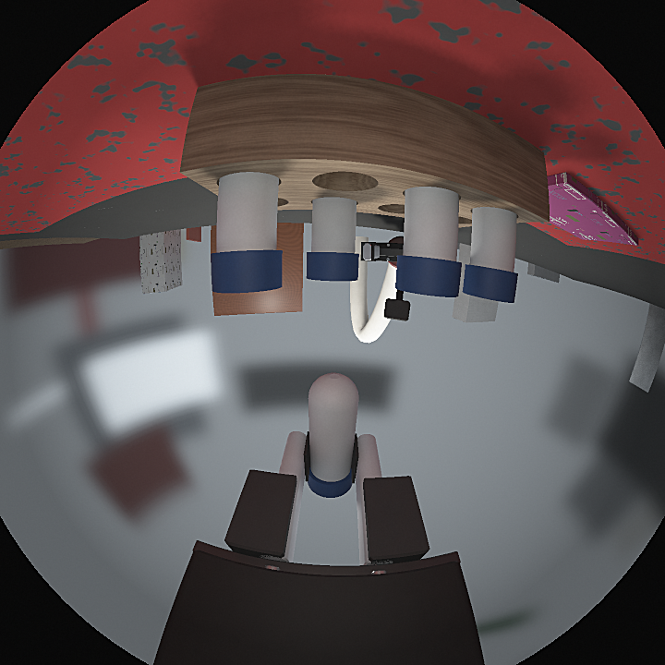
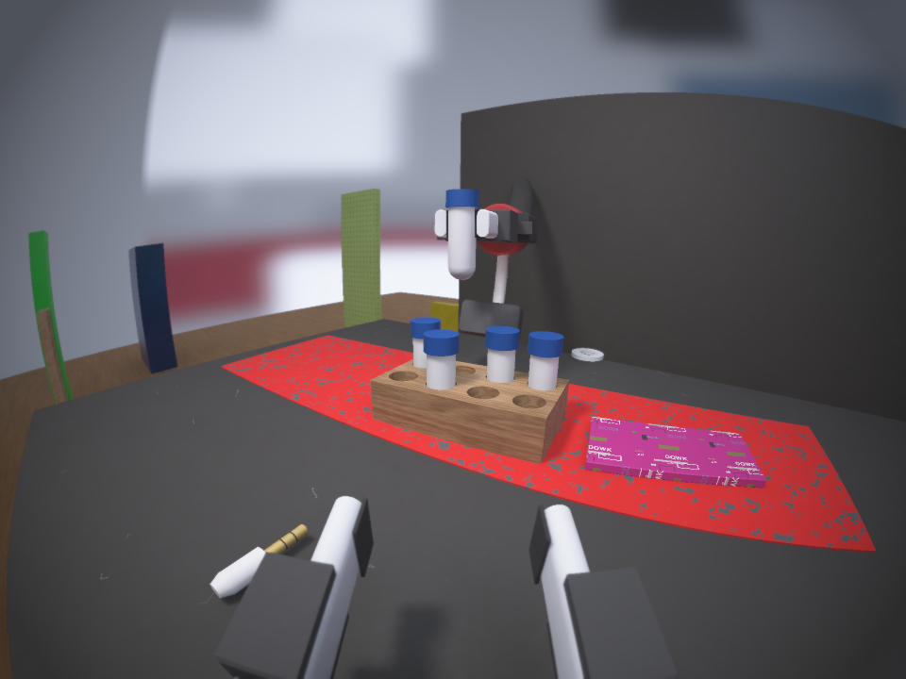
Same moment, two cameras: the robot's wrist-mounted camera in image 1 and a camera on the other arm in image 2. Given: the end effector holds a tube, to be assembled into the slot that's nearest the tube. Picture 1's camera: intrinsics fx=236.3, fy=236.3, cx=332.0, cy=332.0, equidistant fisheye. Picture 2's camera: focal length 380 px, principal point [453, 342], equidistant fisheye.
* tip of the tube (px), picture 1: [334, 376]
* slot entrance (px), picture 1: [345, 182]
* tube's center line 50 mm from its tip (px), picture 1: [331, 453]
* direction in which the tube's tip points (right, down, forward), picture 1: [0.03, -0.95, -0.31]
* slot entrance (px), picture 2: [461, 370]
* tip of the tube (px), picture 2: [461, 279]
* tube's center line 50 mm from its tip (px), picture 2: [462, 221]
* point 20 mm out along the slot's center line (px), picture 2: [461, 349]
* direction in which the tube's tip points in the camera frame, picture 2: [-0.01, 0.96, 0.27]
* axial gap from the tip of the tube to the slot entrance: 80.9 mm
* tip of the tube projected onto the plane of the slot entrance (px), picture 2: [460, 370]
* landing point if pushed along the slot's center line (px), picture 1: [341, 181]
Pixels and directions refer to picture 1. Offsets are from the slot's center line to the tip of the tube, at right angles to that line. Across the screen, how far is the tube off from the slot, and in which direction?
1.6 mm to the left
